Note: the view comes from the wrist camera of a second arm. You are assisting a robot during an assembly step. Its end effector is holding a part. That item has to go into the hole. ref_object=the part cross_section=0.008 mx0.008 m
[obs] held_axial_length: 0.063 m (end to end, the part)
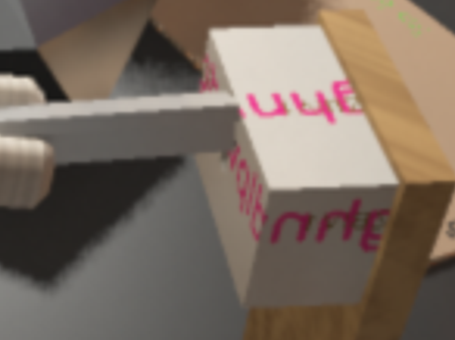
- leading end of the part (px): (232, 123)
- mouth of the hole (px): (226, 147)
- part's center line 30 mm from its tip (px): (37, 137)
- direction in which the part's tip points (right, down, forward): [1.00, -0.07, 0.02]
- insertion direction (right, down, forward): [1.00, -0.04, 0.04]
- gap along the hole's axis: 4 mm
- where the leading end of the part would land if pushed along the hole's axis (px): (260, 122)
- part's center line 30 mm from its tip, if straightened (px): (36, 130)

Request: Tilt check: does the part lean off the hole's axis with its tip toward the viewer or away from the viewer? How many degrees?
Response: toward, 1 degree

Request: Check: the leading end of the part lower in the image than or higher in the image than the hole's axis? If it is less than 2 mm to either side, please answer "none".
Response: higher

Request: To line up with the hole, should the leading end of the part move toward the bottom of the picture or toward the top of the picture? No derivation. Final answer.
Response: down

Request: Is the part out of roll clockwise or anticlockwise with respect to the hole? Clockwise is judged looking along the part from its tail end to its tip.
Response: anticlockwise

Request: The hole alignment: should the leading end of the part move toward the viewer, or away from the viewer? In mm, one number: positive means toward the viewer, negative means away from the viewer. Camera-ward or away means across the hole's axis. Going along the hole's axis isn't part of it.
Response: -20

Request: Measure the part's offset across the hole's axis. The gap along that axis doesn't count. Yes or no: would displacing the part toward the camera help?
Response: No
